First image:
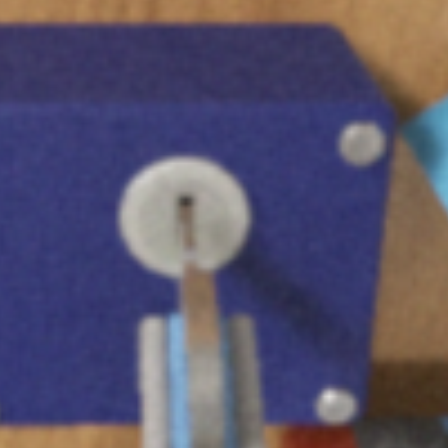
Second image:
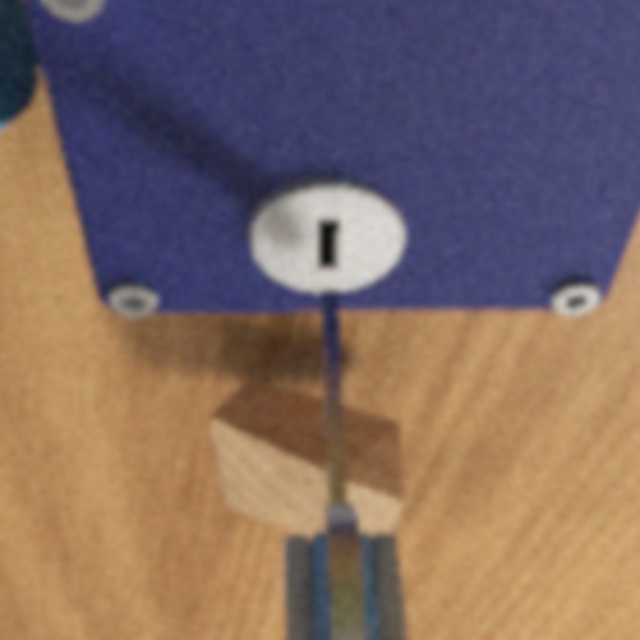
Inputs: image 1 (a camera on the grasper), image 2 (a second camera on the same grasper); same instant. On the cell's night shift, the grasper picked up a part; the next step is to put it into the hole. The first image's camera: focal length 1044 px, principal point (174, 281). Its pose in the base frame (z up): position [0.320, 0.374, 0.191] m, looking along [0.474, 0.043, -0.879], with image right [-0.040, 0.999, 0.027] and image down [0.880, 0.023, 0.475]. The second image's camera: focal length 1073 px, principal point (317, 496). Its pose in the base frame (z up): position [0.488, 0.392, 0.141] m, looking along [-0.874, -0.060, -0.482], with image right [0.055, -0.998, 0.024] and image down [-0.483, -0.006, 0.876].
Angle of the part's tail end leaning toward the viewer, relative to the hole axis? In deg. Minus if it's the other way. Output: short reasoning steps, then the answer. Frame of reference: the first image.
If it were straight, the part would be seen about 25° from end-on
It's seen about 25° from end-on
Its tail end leans 25 - 25 = 0°
So: 0
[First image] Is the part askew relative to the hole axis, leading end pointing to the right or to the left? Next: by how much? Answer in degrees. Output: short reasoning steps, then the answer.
Leading end at (186, 221)
50 mm back along its center line: (202, 429)
If it were straight, that would be at (204, 429)
The difference has a component of 2.7 px to the left
At about 9.8 px/mm, that's 2.7 / 9.8 = 0.3 mm
Its tail end leans asin(0.3 / 50) = 0° that way
So: 0°
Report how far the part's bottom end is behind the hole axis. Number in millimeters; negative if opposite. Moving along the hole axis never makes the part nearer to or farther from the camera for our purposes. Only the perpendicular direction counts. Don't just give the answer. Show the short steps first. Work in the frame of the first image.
The first image: leading end at (186, 221), hole at (185, 221)
The second image: leading end at (328, 292), hole at (328, 244)
Let g be the gap along the axis, d the offset away from the first image's camera, and s the offset to the right in the first image
s ≈ 0.2 mm
In the first image it looks -0.1 mm out along the axis: 0.43 g + 0.9 d = -0.1
In the second image it looks 5.8 mm out along the axis: 0.74 g - 0.67 d + 0.02 s = 5.8
Solving: g = 5.4 mm, d = -2.7 mm
So: -2.7
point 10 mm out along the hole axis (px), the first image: (187, 251)
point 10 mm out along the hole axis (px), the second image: (330, 307)
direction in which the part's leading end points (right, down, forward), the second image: [-0.03, -0.88, 0.48]
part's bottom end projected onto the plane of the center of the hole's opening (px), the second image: (327, 258)
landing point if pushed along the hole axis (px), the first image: (185, 205)
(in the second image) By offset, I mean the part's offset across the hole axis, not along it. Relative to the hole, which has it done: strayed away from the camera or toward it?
away
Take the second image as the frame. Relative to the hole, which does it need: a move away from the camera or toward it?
toward
